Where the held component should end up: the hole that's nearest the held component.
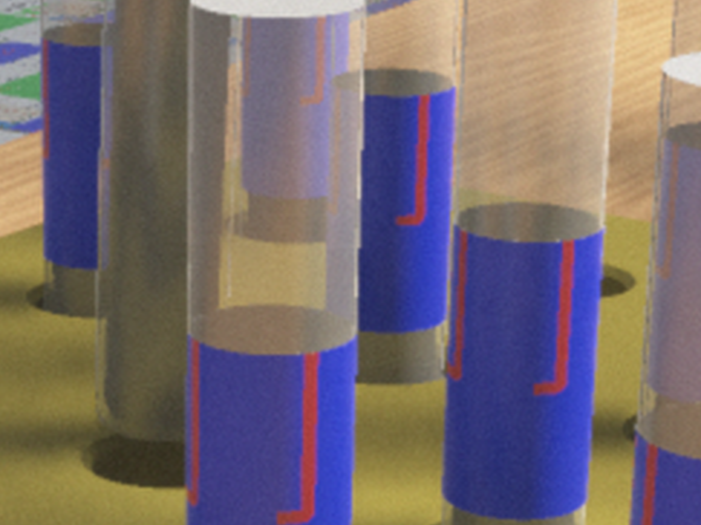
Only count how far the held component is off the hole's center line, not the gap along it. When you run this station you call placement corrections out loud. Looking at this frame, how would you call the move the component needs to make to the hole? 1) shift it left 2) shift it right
2

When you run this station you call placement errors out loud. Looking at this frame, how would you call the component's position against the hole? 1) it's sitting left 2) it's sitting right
1

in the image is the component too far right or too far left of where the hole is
too far left

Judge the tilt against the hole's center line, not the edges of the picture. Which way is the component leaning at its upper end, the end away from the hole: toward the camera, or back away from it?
Toward the camera

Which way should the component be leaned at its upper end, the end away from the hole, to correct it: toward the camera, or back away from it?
Back away from it

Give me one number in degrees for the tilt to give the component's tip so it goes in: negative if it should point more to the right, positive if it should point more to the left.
-1.8°

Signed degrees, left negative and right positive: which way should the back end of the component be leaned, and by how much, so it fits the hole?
-1.8°

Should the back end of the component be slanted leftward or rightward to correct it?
It should be slanted leftward.

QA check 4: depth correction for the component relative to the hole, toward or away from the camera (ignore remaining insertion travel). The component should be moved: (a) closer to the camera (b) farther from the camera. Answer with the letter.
a

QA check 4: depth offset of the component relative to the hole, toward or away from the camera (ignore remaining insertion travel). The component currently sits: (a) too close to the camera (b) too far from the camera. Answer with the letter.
b
